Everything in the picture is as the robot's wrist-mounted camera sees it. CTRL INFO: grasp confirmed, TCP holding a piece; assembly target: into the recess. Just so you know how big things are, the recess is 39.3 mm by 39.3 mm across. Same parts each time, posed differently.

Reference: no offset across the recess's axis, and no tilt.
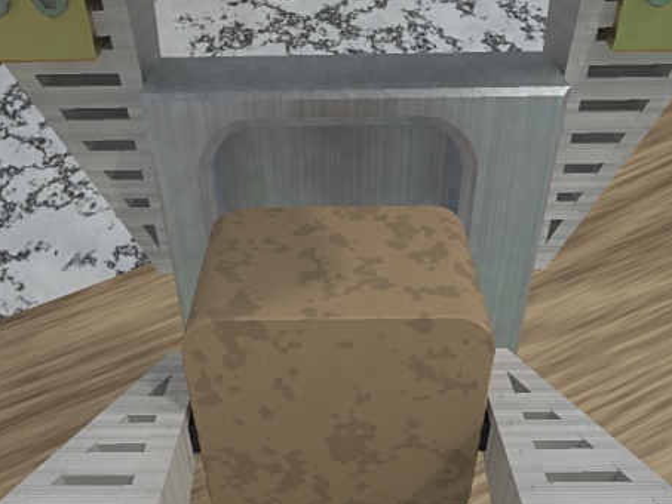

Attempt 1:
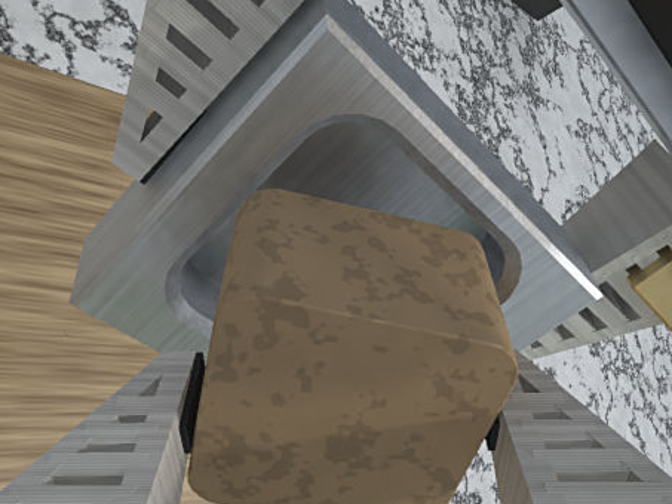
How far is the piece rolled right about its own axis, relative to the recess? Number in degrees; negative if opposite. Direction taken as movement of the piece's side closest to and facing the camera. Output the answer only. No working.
-30.6
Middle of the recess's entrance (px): (345, 286)
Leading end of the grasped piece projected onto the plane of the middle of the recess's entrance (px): (337, 293)
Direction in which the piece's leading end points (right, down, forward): [0.01, -0.66, 0.75]

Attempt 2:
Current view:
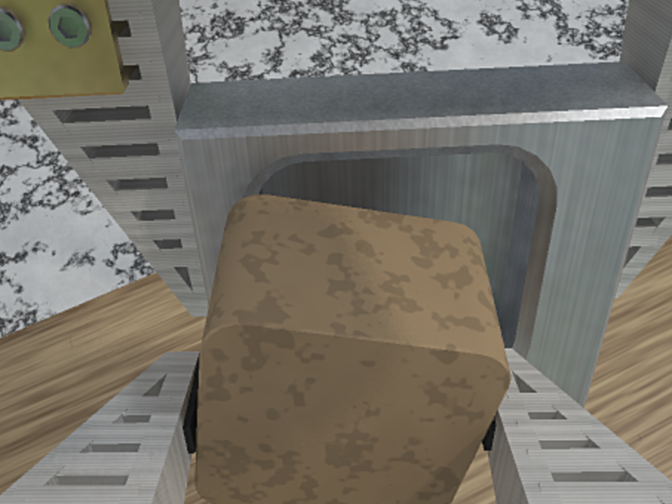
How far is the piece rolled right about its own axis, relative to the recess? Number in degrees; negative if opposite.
11.5
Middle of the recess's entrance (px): (396, 289)
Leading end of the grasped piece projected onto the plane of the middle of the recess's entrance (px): (338, 293)
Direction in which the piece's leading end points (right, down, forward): [0.01, -0.72, 0.69]

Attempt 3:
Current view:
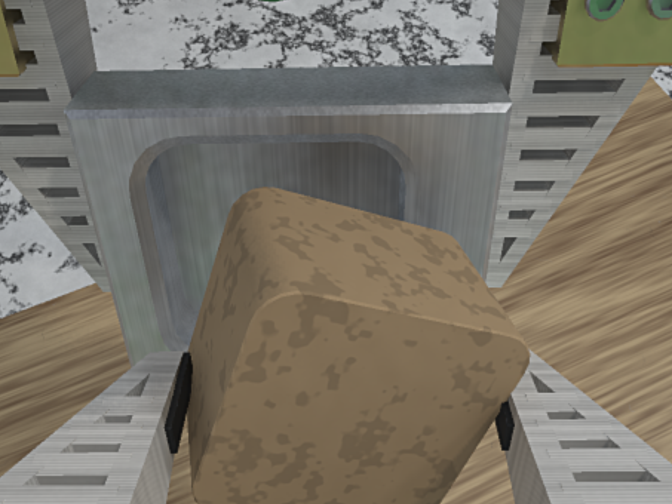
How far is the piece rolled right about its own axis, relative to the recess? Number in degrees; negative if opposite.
21.6
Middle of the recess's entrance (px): (279, 267)
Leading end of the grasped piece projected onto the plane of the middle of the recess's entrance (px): (321, 266)
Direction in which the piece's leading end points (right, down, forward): [-0.20, -0.64, 0.75]

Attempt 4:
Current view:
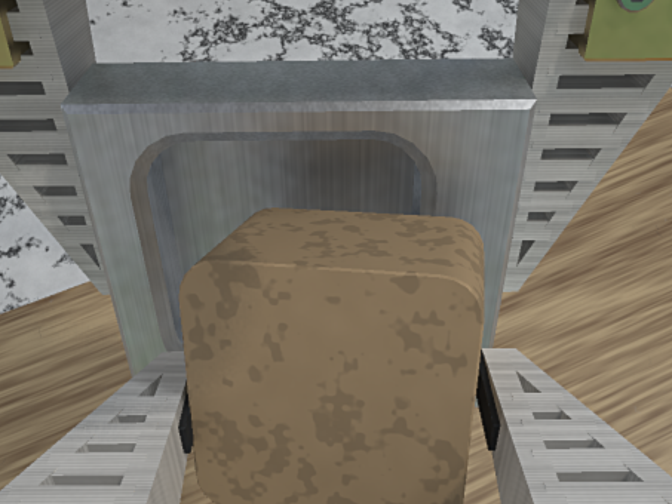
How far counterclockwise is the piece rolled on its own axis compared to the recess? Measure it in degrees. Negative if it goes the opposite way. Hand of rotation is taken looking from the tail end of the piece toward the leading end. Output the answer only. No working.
0.3
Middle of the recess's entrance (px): (288, 271)
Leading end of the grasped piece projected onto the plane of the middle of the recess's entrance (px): (356, 296)
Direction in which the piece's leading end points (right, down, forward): [0.19, -0.45, 0.87]

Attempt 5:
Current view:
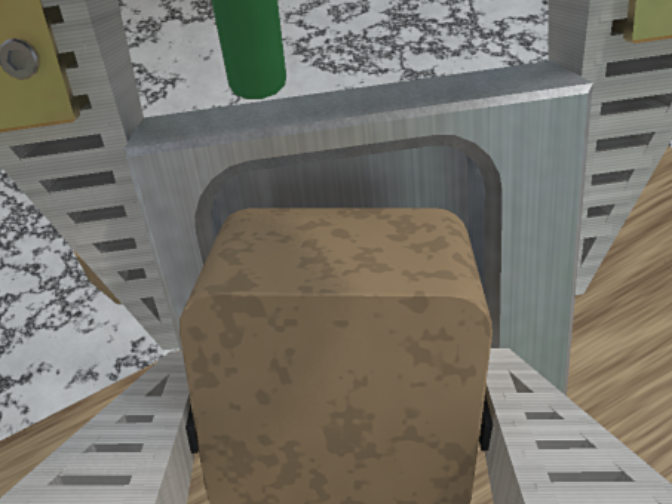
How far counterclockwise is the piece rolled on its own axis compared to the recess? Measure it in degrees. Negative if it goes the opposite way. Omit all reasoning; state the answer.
-5.6
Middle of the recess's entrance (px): (357, 293)
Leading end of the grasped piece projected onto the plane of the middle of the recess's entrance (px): (341, 307)
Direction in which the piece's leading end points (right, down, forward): [0.05, -0.57, 0.82]
